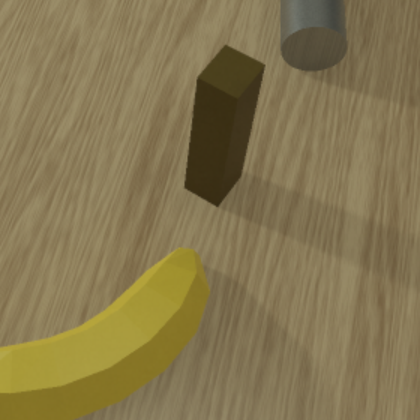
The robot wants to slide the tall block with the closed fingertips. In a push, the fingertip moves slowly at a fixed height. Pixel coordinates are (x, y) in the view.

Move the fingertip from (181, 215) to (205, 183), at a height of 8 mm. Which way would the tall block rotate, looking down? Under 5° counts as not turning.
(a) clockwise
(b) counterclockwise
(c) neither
c
